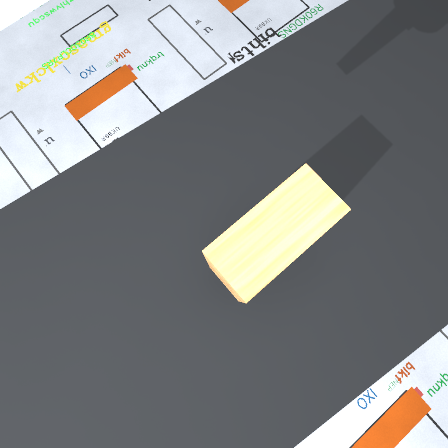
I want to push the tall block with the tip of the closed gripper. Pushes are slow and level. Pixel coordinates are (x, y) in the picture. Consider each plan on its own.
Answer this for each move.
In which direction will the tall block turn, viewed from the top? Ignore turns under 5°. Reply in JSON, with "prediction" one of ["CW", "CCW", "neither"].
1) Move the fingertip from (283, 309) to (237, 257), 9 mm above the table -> {"prediction": "CW"}
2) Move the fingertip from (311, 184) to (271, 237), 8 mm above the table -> {"prediction": "neither"}
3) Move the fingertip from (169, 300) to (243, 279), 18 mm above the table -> {"prediction": "CCW"}
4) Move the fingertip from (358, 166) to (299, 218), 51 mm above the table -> {"prediction": "neither"}
